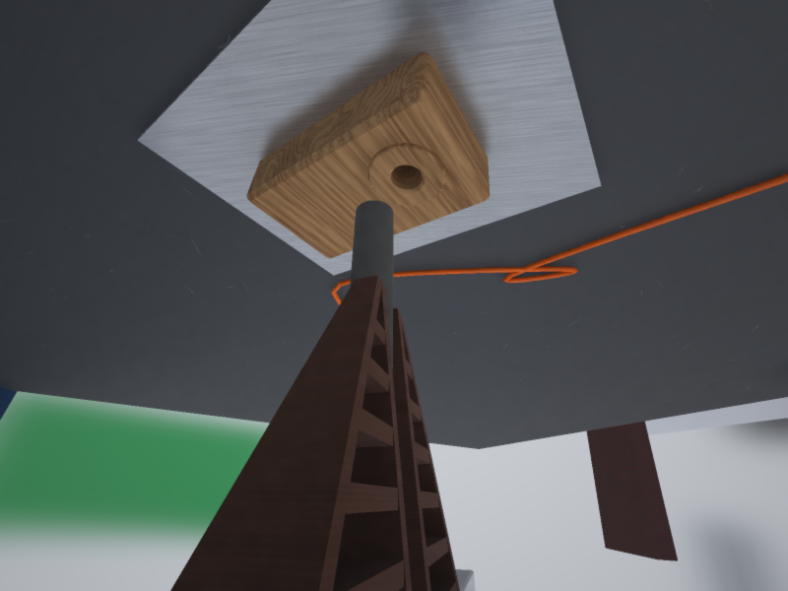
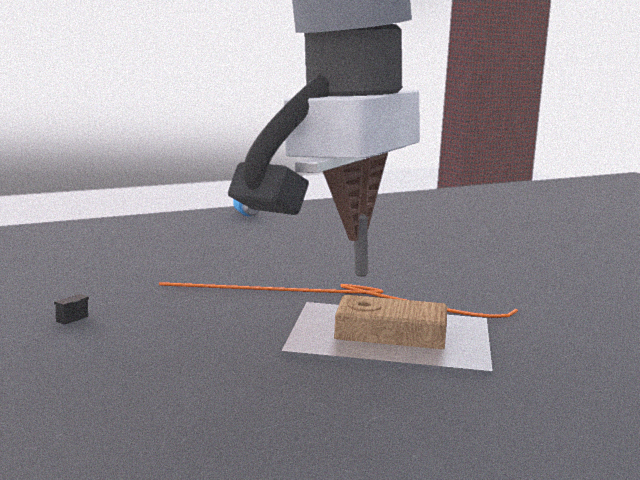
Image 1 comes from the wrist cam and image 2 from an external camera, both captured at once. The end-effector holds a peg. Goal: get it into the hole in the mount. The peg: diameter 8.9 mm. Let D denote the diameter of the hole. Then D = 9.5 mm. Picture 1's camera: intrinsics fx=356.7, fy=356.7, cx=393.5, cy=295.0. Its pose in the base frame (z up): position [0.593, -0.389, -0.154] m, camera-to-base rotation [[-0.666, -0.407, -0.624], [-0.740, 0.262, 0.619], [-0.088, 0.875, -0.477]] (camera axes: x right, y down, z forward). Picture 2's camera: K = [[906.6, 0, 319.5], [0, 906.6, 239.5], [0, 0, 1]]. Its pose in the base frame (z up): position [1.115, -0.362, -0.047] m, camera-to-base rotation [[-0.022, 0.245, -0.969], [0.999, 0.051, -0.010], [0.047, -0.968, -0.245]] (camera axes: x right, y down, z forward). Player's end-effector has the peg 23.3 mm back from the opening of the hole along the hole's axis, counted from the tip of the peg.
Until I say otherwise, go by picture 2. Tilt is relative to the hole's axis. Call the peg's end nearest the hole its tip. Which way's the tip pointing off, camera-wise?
Toward the camera.
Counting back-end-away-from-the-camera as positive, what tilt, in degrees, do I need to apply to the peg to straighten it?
-2 degrees
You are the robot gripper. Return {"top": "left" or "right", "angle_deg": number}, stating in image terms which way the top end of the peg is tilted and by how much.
{"top": "left", "angle_deg": 5}
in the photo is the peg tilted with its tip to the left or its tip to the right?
right
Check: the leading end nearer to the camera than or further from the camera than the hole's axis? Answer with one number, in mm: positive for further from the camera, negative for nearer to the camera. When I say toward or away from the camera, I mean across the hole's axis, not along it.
-13
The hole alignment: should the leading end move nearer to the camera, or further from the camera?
further
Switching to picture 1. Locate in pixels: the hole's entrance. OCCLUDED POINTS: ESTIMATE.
x=406, y=179
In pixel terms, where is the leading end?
x=374, y=209
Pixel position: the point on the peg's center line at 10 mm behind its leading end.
x=373, y=242
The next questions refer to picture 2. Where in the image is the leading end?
x=361, y=275
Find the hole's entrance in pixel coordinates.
x=364, y=303
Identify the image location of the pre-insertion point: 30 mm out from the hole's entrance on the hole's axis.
x=367, y=260
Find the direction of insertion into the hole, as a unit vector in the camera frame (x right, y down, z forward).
[-0.05, 0.97, 0.25]
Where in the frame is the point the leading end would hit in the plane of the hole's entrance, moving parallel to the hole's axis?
x=359, y=309
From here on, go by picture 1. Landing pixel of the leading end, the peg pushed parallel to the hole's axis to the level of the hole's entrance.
x=384, y=143
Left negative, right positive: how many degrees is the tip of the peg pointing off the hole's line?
-5°
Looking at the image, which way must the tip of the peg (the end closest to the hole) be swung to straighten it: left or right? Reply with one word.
right
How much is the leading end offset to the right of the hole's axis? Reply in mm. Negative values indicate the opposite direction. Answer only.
-7
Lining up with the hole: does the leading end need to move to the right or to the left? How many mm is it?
7 mm right
